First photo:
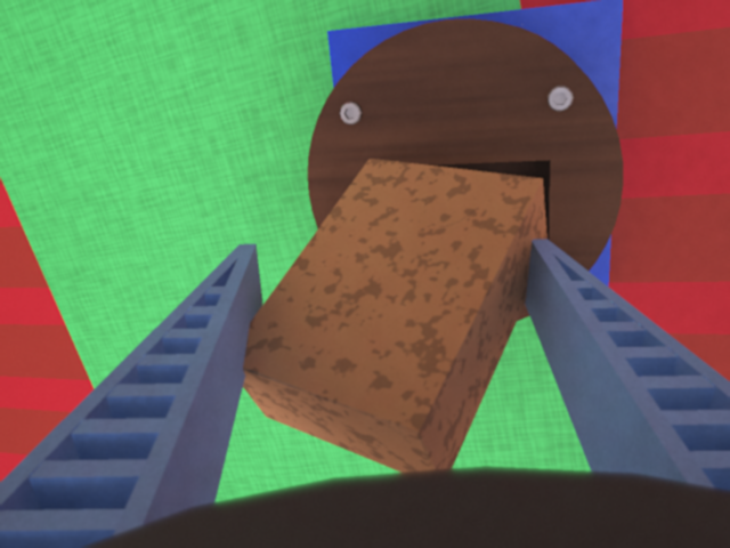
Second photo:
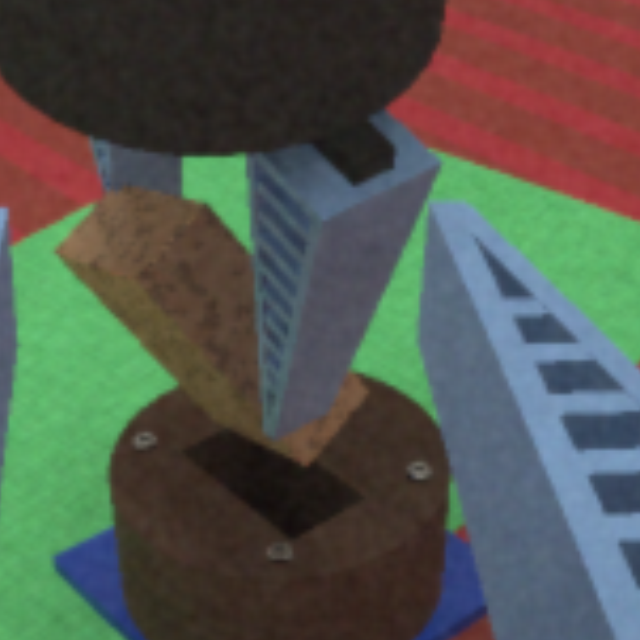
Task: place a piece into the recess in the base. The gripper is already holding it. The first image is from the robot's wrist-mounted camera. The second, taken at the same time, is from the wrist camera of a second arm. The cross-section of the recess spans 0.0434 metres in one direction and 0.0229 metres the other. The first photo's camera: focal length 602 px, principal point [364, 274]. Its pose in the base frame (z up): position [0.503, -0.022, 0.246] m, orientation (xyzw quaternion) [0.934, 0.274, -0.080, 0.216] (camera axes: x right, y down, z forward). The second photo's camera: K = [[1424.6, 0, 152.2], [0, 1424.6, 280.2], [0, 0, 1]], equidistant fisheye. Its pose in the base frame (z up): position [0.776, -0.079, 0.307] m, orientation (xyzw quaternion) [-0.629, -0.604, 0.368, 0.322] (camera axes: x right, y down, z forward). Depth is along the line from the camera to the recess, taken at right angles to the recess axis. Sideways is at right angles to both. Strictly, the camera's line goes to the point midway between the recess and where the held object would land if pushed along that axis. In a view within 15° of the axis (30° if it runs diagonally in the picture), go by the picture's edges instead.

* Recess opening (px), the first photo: [465, 206]
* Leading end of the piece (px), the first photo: [457, 202]
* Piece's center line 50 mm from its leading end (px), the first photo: [359, 371]
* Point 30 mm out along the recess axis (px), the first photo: [449, 240]
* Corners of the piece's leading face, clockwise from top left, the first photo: [370, 157], [543, 177], [548, 249], [391, 222]
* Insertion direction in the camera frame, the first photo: [0.27, -0.36, 0.89]
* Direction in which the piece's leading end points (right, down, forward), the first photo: [0.47, -0.73, 0.50]
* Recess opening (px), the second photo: [271, 474]
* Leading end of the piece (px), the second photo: [288, 407]
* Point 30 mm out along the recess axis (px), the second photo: [267, 373]
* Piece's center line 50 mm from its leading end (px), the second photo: [159, 265]
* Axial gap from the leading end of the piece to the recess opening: 17.6 mm
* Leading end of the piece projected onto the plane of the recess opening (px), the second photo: [289, 465]
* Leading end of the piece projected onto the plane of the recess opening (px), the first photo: [466, 185]
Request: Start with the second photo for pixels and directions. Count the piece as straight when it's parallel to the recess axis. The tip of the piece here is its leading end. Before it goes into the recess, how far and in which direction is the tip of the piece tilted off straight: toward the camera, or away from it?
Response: 4° away from the camera
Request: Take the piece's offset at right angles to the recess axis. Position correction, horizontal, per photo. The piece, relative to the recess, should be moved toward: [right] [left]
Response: Left
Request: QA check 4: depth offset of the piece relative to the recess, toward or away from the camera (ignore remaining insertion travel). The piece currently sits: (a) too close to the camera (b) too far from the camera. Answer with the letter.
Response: b
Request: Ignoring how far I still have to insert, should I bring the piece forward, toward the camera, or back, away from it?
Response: I should bring it forward.
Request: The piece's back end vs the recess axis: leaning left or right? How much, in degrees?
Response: Left, 33°
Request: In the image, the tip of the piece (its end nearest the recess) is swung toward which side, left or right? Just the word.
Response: right
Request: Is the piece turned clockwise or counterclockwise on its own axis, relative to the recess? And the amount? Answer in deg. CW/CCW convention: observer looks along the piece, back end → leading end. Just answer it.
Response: Clockwise, 1°
